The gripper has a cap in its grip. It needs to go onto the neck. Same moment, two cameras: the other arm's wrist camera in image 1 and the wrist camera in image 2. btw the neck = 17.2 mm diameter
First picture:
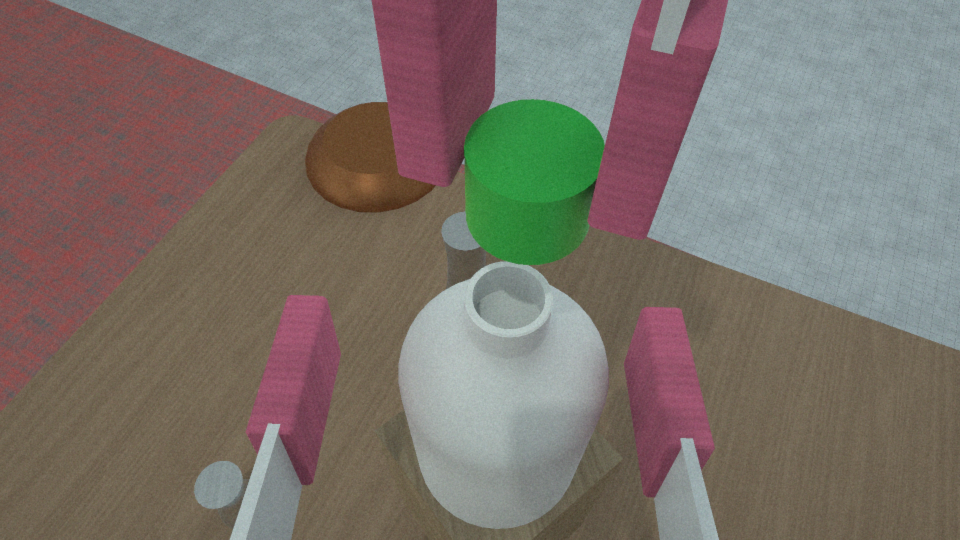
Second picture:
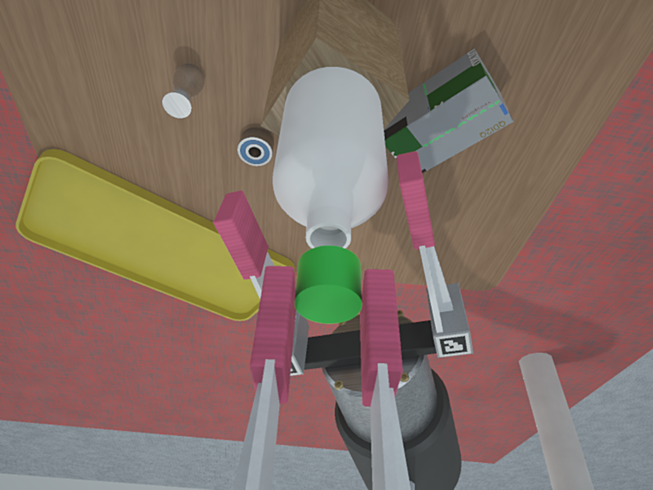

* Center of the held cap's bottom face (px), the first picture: (527, 214)
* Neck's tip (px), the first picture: (508, 296)
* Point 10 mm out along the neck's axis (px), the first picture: (510, 268)
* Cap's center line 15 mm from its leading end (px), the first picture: (534, 153)
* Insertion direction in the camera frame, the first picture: [0.00, 0.55, 0.83]
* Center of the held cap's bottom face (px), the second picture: (329, 265)
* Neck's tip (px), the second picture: (328, 239)
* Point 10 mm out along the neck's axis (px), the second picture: (327, 259)
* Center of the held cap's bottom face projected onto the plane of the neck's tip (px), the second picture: (330, 227)
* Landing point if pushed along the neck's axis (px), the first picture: (521, 272)

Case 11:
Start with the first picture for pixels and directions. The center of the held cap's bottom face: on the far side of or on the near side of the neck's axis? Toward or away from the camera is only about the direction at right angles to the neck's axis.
Far side

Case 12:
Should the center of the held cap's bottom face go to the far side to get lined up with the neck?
No

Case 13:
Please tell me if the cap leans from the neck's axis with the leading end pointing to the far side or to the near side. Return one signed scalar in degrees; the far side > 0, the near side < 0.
0

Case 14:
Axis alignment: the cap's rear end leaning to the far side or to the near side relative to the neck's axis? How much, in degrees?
0°

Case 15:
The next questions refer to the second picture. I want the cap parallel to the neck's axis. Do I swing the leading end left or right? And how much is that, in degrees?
0°
